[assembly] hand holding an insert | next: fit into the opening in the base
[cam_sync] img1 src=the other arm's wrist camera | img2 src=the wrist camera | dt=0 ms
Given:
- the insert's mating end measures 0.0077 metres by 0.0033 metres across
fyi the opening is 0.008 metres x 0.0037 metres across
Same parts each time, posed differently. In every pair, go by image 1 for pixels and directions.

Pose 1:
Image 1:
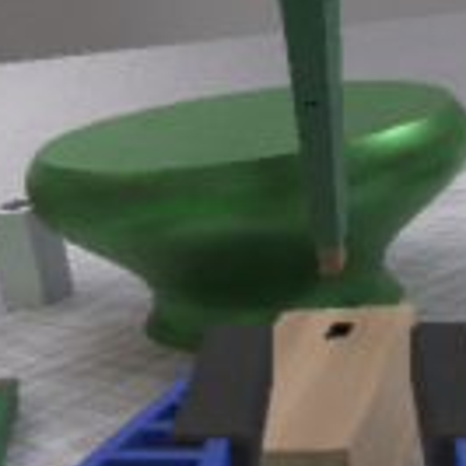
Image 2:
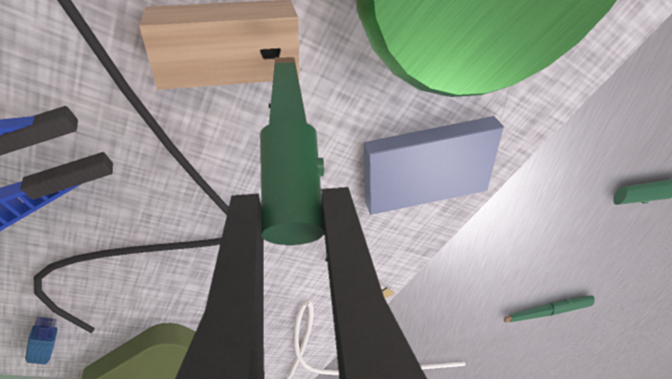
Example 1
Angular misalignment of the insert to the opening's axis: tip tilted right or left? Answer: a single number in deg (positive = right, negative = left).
-3
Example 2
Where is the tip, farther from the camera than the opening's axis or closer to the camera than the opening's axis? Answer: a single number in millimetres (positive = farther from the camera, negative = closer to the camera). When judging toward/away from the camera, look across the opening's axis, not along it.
4.6
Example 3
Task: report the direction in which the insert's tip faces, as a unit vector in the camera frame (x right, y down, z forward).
[0.07, 0.88, 0.47]
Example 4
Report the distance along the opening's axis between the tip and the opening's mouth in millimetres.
10.0 mm

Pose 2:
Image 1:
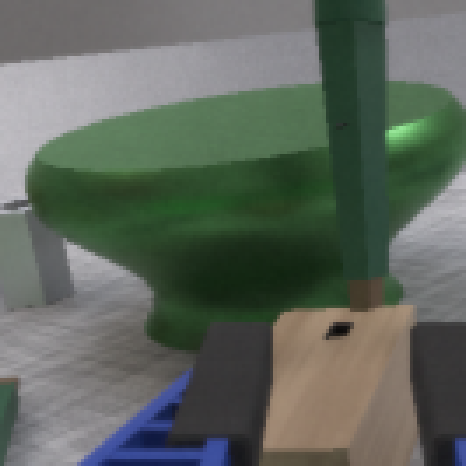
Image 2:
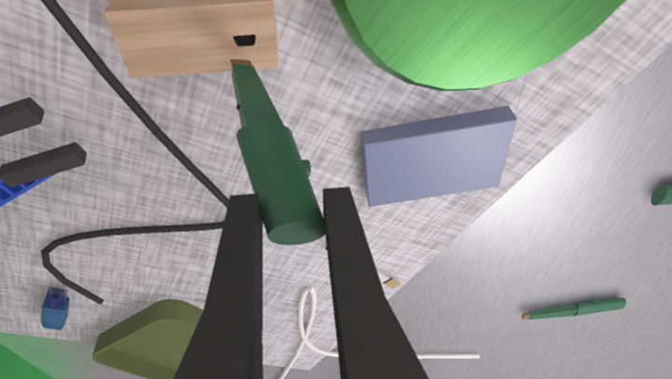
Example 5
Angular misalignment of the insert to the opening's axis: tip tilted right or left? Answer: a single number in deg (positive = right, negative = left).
-4
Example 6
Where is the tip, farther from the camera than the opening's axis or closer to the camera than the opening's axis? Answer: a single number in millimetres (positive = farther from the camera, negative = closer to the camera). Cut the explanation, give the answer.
-4.2
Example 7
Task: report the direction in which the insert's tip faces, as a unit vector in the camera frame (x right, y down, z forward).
[0.06, 0.98, 0.17]
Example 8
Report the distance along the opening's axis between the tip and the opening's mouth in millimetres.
4.6 mm

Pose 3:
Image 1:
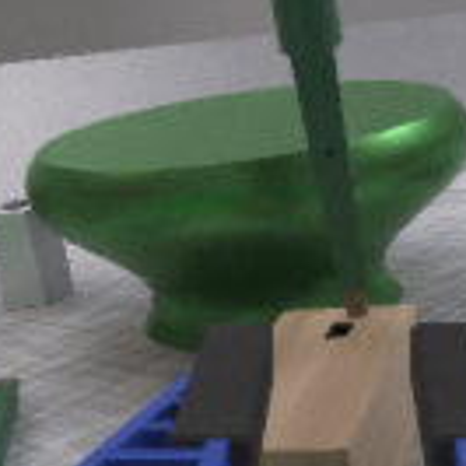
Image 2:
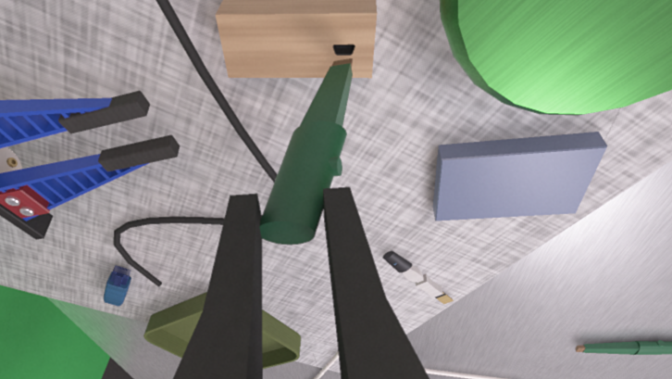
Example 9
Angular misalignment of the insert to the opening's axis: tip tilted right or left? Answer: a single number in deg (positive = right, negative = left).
2
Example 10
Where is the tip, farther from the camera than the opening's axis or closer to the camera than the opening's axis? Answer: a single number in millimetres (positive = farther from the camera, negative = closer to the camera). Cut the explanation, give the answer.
-0.7
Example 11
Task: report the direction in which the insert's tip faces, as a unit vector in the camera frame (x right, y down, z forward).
[0.16, 0.86, 0.49]
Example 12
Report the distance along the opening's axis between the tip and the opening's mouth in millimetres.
3.6 mm

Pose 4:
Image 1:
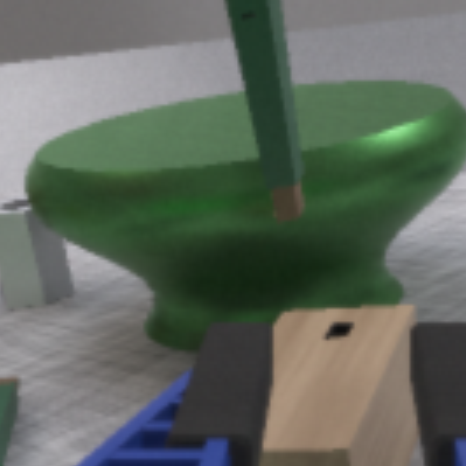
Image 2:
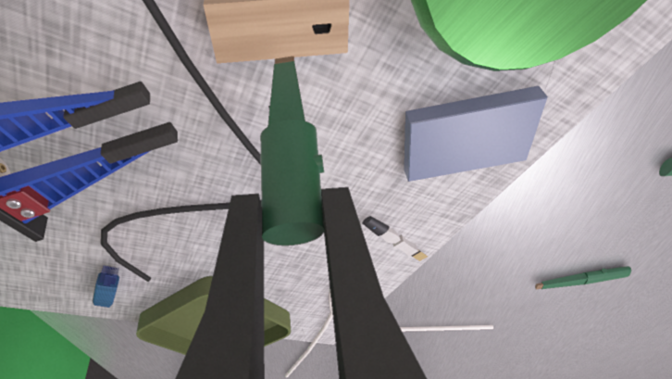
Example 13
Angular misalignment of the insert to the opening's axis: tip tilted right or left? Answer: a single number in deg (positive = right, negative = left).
2
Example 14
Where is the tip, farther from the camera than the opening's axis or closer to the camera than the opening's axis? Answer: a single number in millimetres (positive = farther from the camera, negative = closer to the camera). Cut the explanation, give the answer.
-16.3
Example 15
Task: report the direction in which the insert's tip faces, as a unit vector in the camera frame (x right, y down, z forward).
[0.15, 0.91, 0.38]
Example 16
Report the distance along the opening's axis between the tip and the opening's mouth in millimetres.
25.3 mm
